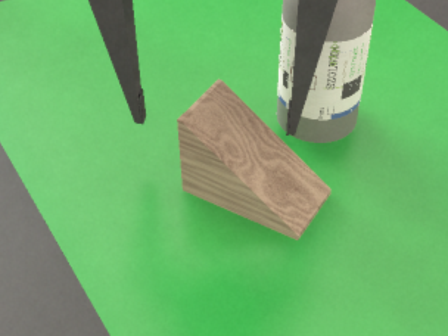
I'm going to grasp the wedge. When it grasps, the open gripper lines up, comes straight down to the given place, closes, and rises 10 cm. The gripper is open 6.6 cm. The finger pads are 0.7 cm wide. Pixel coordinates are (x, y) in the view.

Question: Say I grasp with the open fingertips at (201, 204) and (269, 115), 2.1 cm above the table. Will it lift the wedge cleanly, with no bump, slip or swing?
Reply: Yes.
